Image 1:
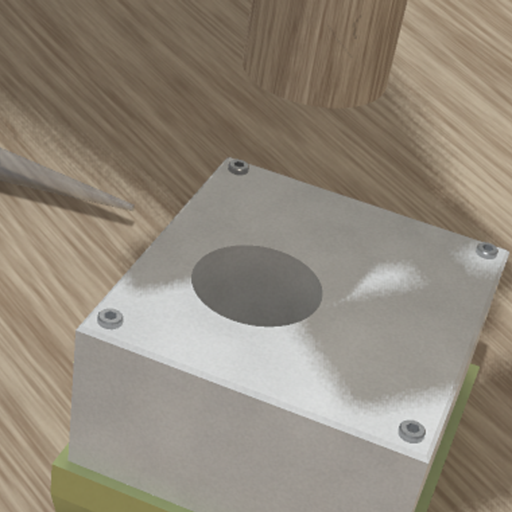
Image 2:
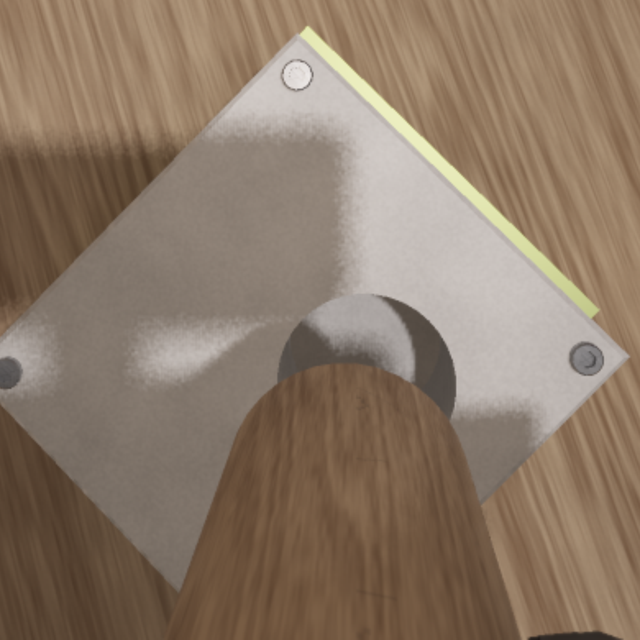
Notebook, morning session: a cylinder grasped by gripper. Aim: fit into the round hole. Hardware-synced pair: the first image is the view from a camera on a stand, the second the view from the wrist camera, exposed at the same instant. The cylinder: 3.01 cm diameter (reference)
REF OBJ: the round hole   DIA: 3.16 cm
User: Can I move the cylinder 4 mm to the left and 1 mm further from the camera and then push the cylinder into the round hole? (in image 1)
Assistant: Yes. It's already straight, so go ahead.
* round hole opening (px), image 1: [257, 284]
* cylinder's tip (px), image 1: [314, 71]
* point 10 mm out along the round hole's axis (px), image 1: [263, 250]
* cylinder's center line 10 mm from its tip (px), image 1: [323, 26]
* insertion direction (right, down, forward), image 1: [-0.15, 0.77, 0.62]
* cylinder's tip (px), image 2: [347, 486]
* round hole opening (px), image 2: [366, 383]
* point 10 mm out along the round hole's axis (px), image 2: [366, 399]
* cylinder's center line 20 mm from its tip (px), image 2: [345, 555]
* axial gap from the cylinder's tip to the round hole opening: 57 mm
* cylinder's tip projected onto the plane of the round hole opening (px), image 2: [350, 369]
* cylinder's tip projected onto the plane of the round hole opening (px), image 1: [272, 288]
